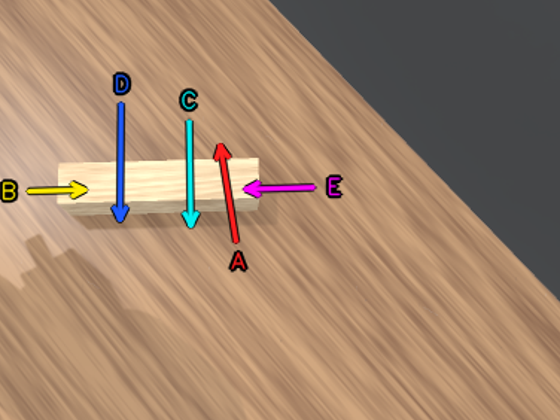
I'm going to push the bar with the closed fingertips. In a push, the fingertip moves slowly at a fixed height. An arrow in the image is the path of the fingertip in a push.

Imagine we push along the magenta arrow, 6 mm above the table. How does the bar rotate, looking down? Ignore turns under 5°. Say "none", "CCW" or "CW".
none
